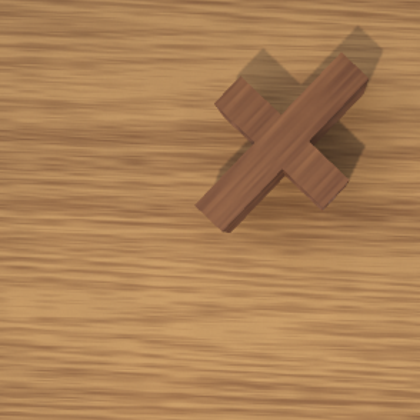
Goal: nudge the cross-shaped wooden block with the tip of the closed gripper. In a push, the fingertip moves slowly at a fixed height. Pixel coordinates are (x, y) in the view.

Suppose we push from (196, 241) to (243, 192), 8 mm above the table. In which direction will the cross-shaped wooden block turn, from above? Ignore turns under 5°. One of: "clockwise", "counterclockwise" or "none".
none
